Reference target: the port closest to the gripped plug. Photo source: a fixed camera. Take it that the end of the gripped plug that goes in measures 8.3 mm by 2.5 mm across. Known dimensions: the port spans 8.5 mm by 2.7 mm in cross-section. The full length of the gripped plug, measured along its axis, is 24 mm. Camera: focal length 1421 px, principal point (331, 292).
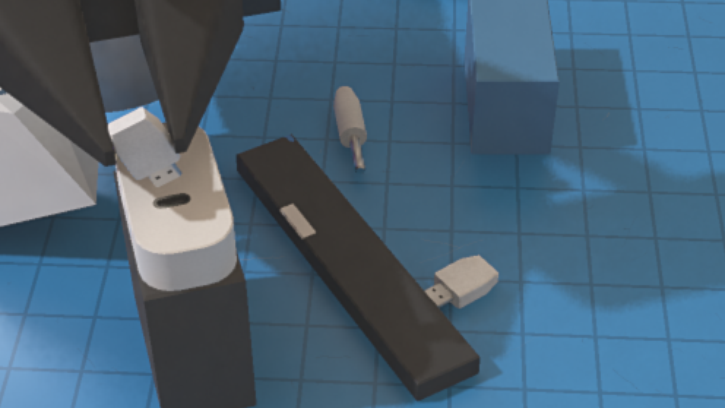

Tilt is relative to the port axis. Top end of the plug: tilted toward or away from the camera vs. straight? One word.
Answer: toward
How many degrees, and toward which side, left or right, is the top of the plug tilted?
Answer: 21.1 degrees, left
